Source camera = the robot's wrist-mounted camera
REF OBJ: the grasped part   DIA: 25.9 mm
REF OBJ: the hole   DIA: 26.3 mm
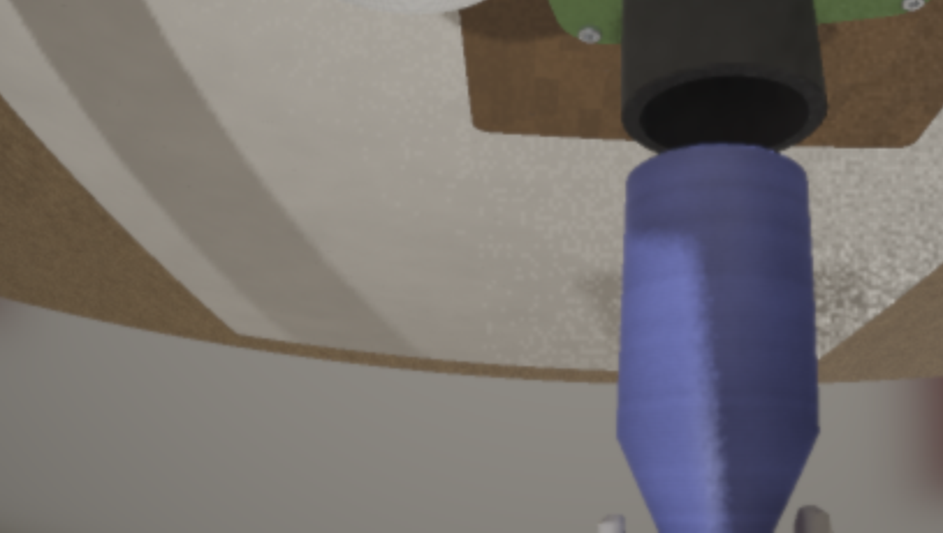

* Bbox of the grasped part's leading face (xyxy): [629, 144, 803, 212]
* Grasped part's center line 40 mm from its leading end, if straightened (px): [725, 463]
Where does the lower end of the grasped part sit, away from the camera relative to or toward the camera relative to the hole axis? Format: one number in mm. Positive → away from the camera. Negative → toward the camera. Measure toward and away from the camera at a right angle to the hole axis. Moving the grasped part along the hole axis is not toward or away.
-5
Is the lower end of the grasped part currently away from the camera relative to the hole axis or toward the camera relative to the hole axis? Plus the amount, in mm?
Toward, 5 mm
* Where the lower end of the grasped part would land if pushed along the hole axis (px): [713, 106]
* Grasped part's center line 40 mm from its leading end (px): [717, 464]
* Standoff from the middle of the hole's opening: 12 mm
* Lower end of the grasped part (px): [716, 181]
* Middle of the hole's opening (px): [724, 119]
